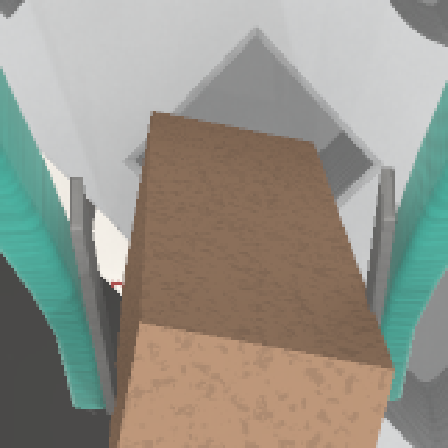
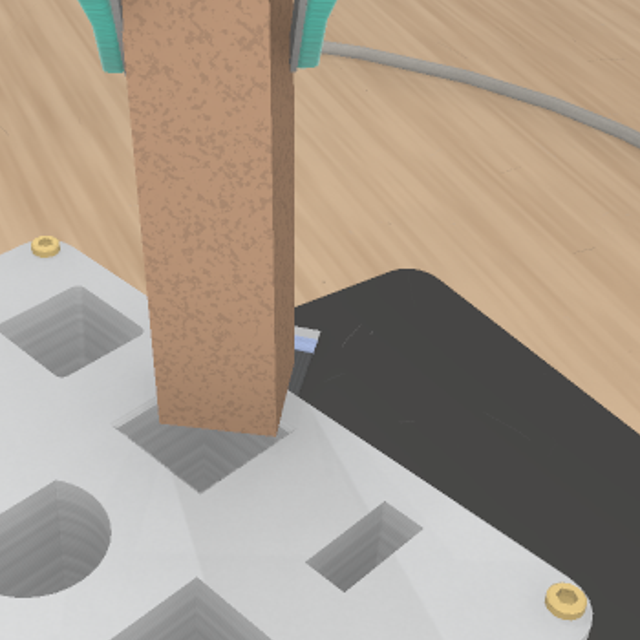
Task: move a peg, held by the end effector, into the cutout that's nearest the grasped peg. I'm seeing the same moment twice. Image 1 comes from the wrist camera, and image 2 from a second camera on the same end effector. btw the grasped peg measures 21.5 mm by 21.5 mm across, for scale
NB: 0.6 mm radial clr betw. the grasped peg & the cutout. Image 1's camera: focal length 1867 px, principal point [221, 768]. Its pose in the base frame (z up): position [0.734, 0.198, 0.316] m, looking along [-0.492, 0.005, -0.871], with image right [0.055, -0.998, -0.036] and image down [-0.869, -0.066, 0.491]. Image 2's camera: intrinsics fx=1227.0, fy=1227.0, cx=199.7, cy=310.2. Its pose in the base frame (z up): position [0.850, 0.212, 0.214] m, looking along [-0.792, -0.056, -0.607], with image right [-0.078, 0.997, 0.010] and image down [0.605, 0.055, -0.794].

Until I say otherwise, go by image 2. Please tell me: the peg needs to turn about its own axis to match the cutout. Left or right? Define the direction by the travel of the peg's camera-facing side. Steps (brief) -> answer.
Across its tip, its midline runs from [173, 384] to [285, 397]
Matched to the cutout, that would run from [189, 365] to [270, 418]
So it's rolled about 34° right
Final answer: Left

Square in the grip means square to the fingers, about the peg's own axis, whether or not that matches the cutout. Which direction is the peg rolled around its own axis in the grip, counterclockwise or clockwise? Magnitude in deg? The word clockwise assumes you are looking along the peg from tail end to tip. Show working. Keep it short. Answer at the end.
Across its tip, its midline runs from [173, 384] to [285, 397]
Square in the fingers, that would run from [171, 393] to [286, 388]
So it's rolled about 13° clockwise
Final answer: Clockwise, 13 degrees

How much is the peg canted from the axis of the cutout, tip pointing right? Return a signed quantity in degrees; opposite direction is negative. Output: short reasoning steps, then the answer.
Tip at [228, 390]
50 mm back along its center line: [218, 159]
If it were straight, that would be at [236, 158]
The difference has a component of 18.2 px left
At about 6.17 px/mm, that's 18.2 / 6.17 = 2.9 mm
Its tail end leans asin(2.9 / 50) = 3° that way, so its tip points right
Final answer: 3

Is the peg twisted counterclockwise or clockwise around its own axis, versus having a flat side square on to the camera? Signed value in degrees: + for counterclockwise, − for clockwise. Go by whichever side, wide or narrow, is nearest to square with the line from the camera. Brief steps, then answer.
Across its tip, its midline runs from [173, 384] to [285, 397]
Square to the camera, that would run from [171, 393] to [286, 388]
So it's rolled about 13° clockwise
Final answer: -13

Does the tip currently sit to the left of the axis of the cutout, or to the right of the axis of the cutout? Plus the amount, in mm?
Right, 4.7 mm

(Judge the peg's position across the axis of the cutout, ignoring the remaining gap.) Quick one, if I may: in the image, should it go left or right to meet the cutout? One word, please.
left

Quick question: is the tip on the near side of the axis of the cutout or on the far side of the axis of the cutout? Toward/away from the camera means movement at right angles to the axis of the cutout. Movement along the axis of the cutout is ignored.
Far side

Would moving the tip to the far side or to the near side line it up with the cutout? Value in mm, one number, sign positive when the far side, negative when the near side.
-5.0
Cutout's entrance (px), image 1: [253, 163]
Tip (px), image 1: [217, 209]
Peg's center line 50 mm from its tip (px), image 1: [227, 308]
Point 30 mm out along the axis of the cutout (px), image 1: [248, 215]
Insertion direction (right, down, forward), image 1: [0.04, -0.49, 0.87]
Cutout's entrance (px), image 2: [203, 426]
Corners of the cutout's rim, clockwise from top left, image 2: [117, 424], [205, 370], [289, 428], [200, 488]
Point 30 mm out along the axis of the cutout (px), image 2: [205, 297]
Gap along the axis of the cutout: 4.6 mm
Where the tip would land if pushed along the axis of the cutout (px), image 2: [228, 409]
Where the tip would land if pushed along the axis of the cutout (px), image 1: [219, 201]

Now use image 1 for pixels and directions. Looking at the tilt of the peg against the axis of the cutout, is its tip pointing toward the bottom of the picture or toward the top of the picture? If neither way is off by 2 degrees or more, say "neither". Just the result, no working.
neither
